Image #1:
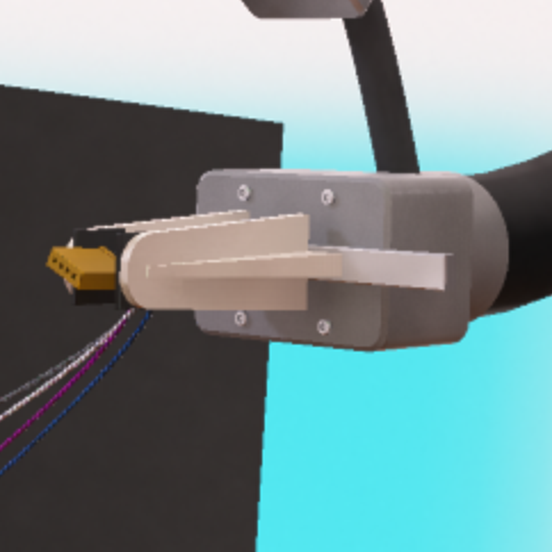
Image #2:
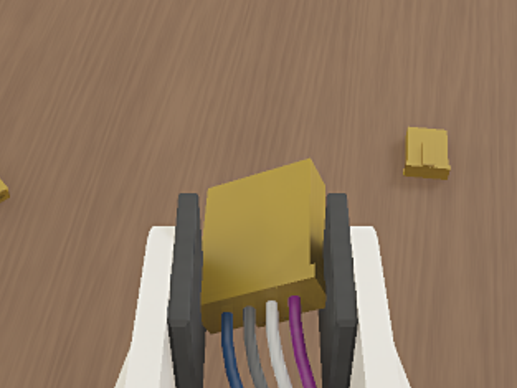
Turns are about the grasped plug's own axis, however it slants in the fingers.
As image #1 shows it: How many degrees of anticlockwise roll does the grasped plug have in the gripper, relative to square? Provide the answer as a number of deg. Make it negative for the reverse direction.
-24
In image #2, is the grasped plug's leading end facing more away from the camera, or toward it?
away
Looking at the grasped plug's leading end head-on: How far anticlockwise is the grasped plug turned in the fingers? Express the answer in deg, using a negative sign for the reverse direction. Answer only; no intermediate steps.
-24
